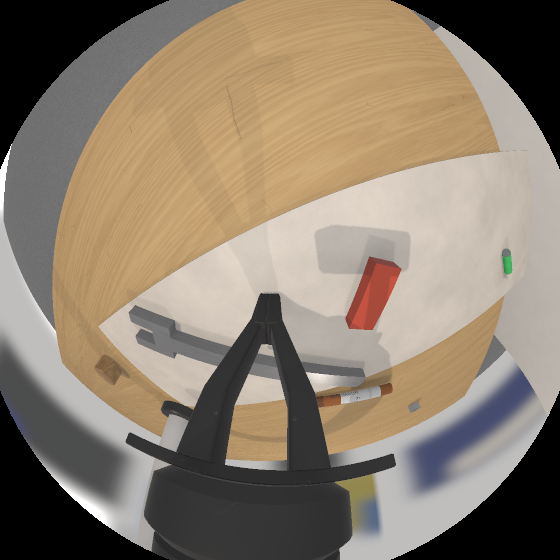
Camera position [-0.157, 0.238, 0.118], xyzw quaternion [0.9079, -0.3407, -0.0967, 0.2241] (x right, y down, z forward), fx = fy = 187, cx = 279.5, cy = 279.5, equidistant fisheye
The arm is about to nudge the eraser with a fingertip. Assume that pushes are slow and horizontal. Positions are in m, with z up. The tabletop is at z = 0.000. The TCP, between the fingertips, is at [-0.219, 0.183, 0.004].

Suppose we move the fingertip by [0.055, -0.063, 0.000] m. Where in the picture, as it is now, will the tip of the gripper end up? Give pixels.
[369, 314]

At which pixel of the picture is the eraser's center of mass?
[372, 296]

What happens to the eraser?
It slides, and turns counterclockwise by about 45° (seen from above).

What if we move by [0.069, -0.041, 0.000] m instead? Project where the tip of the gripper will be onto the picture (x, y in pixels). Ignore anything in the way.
[372, 287]
